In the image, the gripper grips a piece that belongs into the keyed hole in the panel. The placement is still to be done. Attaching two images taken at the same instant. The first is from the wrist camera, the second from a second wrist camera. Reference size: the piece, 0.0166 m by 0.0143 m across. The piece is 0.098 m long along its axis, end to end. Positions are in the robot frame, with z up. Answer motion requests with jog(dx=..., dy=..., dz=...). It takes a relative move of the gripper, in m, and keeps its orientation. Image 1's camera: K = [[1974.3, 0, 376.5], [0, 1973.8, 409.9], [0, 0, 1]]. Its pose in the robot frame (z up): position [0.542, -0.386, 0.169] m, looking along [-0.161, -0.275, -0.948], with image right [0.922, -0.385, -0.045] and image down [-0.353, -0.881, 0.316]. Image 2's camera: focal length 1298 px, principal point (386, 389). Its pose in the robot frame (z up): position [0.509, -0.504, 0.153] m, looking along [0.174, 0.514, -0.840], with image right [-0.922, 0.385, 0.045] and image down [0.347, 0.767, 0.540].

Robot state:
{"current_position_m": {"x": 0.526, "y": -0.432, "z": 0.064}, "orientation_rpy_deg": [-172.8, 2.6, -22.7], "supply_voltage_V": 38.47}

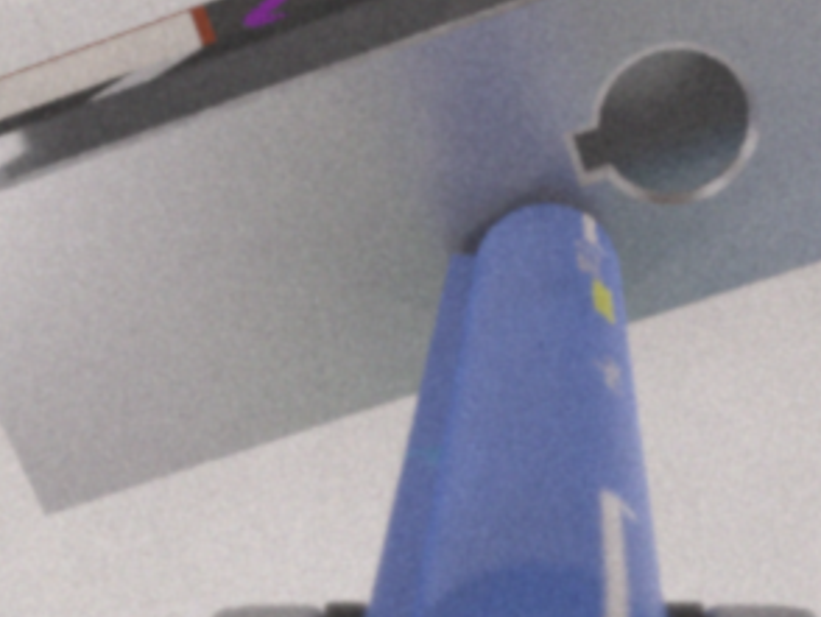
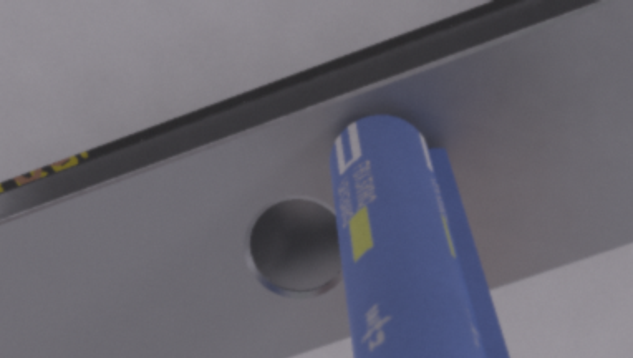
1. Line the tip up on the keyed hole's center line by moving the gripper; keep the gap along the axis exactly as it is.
jog(dx=0.017, dy=0.008, dz=0.001)
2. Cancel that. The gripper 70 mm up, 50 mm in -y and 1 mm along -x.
jog(dx=-0.001, dy=-0.050, dz=0.070)
